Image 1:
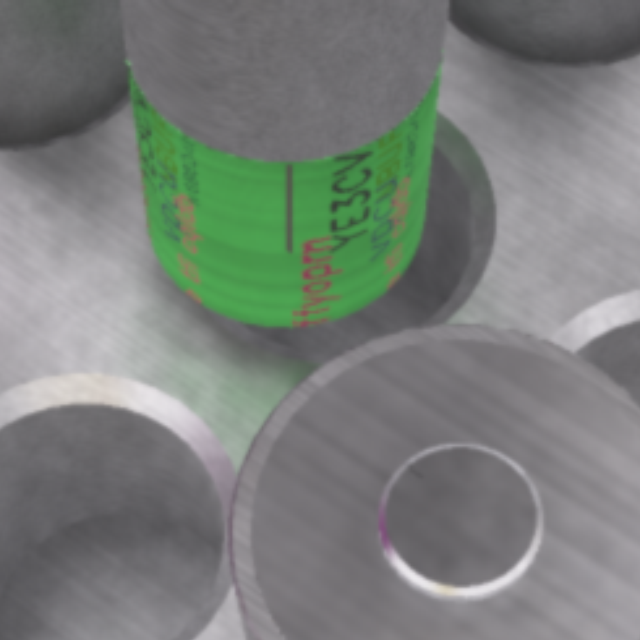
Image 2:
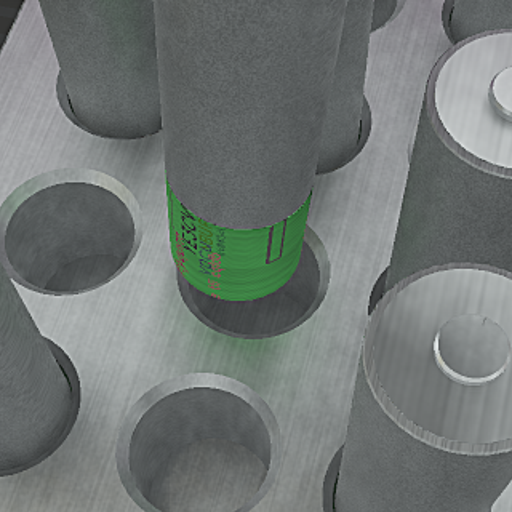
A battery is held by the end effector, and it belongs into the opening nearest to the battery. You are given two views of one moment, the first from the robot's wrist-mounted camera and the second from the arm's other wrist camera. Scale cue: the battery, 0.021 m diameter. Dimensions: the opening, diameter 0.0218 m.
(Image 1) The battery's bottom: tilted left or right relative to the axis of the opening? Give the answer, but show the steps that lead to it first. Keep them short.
Bottom at [284, 211]
20 mm back along its center line: [284, 26]
If it were straight, that would be at [270, 45]
The difference has a component of 15.6 px right
At about 15.33 px/mm, that's 15.6 / 15.33 = 1.0 mm
Its tail end leans asin(1.0 / 20) = 3° that way, so its bottom points left
Final answer: left
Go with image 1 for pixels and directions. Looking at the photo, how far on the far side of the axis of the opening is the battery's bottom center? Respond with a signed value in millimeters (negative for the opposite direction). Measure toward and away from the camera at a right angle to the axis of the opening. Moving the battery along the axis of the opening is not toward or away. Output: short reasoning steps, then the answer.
Image 1: bottom at [284, 211], opening at [333, 217]
Image 2: bottom at [236, 244], opening at [253, 270]
Let g be the gap along the axis, d the offset away from image 1's camera, and s the offset to the right in image 1
s ≈ -3.7 mm
In image 1 it looks 0.6 mm out along the axis: 0.52 g + 0.85 d + 0.02 s = 0.6
In image 2 it looks -2.5 mm across the axis (right is positive): 0.93 d + 0.37 s = -2.5
Solving: g = 3.3 mm, d = -1.2 mm
Final answer: -1.2
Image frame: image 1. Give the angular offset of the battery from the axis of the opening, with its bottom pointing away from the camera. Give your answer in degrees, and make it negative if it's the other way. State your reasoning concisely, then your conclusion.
Bottom at [284, 211]
20 mm back along its center line: [284, 26]
If it were straight, that would be at [270, 45]
The difference has a component of 18.5 px away from the camera
At about 12.87 px/mm, that's 18.5 / 12.87 = 1.4 mm
Its tail end leans asin(1.4 / 20) = 4° that way, so its bottom points towards the camera
Final answer: -4
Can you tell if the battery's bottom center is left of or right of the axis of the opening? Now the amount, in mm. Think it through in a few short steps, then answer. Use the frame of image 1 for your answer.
Bottom at [284, 211], opening at [333, 217]
Gap along the axis ≈ 3.3 mm
Pushed straight in, it lands at [287, 234]
Its miss has a component of 47.9 px left
Scale that way ≈ 12.93 px/mm
Offset = 47.9 / 12.93 = 3.7 mm
Final answer: left, 3.7 mm
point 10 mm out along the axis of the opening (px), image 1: [330, 142]
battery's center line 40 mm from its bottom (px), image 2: [247, 51]
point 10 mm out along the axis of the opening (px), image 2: [251, 234]
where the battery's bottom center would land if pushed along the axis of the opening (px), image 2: [237, 256]
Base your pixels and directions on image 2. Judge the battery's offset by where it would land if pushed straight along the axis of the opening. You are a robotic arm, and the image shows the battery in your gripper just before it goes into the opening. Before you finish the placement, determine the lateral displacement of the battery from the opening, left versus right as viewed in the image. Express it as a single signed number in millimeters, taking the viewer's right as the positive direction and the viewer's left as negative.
-2.5 mm
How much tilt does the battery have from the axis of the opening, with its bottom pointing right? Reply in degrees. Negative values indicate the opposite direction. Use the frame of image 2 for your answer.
-5
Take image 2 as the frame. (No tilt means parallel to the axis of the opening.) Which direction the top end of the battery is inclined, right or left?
It is inclined to the right.
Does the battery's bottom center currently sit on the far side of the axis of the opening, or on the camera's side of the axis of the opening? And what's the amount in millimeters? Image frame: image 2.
far side, 3.0 mm
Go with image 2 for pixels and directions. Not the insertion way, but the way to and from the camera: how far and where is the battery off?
3.0 mm too far from the camera
